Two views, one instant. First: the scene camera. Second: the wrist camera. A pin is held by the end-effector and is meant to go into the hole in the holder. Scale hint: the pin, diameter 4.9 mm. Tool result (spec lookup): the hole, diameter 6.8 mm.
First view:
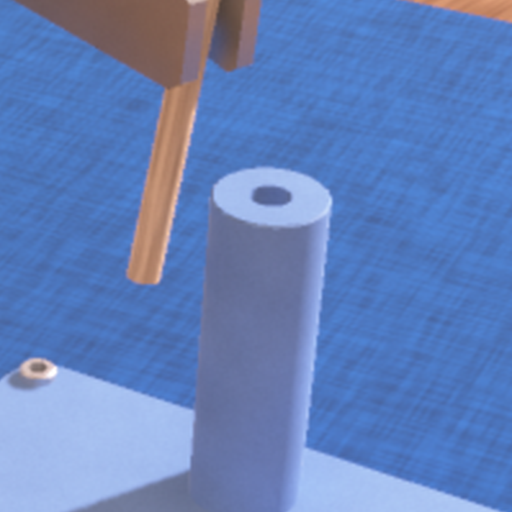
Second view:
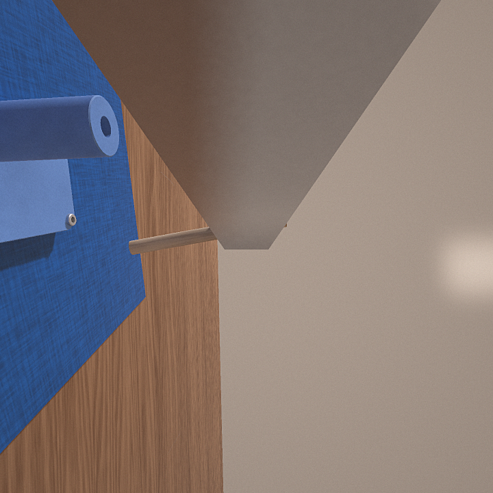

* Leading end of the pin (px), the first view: [143, 276]
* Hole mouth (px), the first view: [270, 196]
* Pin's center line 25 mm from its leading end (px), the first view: [176, 120]
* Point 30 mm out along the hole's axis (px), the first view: [286, 22]
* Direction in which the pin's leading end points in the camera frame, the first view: [-0.15, 0.81, 0.56]
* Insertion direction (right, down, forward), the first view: [0.00, 0.77, 0.63]
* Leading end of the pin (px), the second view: [131, 247]
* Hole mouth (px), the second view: [105, 126]
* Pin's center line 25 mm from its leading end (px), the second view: [201, 235]
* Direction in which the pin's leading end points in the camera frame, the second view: [-0.98, 0.18, 0.02]
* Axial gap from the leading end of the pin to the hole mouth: 5.4 mm
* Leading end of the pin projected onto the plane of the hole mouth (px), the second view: [116, 248]
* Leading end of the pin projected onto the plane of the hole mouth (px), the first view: [141, 308]

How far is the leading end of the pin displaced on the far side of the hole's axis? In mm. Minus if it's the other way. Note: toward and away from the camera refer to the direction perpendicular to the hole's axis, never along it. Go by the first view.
-36.4

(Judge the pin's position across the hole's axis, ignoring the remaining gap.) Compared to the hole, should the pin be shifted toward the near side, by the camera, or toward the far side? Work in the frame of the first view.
Toward the far side, 36.4 mm.

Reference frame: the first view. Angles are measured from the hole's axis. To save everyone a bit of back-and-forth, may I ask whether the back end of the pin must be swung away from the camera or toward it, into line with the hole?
Toward

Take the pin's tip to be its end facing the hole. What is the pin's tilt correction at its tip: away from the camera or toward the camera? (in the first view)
The tip needs 5° away from the camera.

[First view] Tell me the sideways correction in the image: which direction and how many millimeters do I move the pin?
Right, 18.6 mm

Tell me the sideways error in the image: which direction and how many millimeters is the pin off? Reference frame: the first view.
Left, 18.6 mm

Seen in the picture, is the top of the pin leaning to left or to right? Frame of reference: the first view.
right

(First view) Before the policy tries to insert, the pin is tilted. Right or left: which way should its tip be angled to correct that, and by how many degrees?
Right, 8 degrees

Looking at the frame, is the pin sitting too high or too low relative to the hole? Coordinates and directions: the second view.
Too low

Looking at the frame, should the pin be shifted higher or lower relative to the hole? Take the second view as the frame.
Higher

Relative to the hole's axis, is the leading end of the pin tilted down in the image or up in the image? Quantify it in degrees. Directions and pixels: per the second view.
Down, 8°
